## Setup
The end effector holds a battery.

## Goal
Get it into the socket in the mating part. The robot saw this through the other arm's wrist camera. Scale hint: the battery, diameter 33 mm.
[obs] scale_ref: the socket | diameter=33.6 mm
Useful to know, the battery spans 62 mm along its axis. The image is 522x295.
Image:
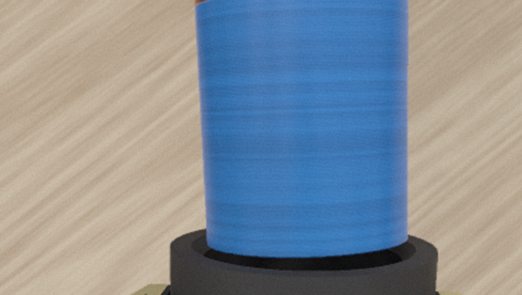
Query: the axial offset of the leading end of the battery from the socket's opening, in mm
1.1
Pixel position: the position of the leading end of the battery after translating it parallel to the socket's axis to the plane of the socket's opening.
(306, 247)
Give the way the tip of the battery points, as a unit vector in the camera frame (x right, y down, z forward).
[0.03, 0.97, 0.22]
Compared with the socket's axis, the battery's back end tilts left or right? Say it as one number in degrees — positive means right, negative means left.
-3
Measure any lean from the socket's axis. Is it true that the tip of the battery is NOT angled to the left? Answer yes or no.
yes
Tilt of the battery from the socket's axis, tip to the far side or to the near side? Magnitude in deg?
2 deg to the near side
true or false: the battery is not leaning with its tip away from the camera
true
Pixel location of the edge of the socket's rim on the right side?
(403, 247)
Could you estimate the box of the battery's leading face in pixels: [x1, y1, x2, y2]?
[207, 226, 407, 259]
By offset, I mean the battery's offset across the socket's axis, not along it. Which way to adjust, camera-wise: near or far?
Far.
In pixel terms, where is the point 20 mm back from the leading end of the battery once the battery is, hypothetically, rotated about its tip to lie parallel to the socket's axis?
(310, 117)
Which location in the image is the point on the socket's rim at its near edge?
(302, 267)
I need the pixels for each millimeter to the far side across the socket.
1.2
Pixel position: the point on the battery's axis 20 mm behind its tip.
(303, 117)
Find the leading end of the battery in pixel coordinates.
(307, 241)
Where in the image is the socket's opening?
(303, 245)
